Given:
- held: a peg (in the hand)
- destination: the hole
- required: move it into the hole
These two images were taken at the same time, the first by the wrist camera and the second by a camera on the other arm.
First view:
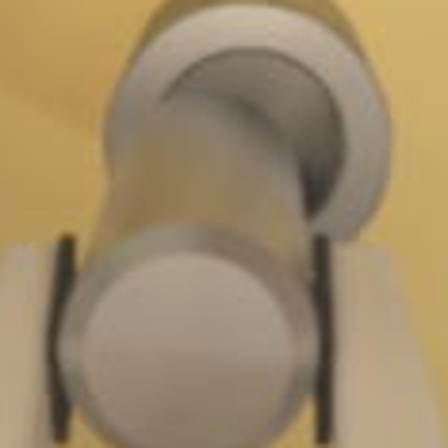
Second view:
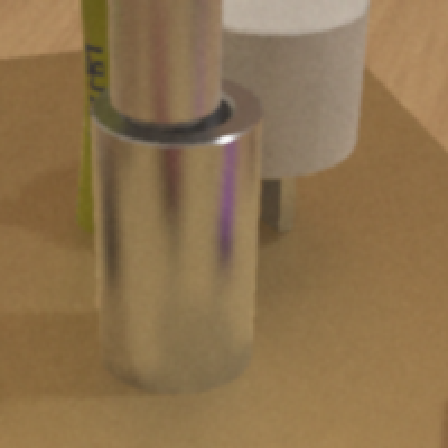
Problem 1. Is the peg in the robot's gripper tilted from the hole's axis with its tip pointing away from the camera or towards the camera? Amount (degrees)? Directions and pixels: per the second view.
0.4° away

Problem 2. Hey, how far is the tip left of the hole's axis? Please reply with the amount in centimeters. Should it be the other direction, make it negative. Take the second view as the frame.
0.2

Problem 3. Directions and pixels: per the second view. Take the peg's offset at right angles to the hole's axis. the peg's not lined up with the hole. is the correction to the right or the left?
to the right

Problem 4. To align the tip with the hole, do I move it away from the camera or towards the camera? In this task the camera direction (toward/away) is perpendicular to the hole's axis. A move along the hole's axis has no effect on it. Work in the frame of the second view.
away

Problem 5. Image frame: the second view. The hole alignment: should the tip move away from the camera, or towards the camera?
away
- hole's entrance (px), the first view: (248,145)
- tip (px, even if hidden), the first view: (207,177)
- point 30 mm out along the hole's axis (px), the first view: (247,197)
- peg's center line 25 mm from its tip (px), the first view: (202,225)
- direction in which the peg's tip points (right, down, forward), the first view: [0.01, -0.13, 0.99]
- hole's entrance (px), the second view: (176,107)
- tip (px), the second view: (165,109)
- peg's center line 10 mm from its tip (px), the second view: (165,51)
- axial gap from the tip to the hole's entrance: 0.2 cm
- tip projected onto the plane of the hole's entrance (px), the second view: (165,119)
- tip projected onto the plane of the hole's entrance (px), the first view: (207,174)
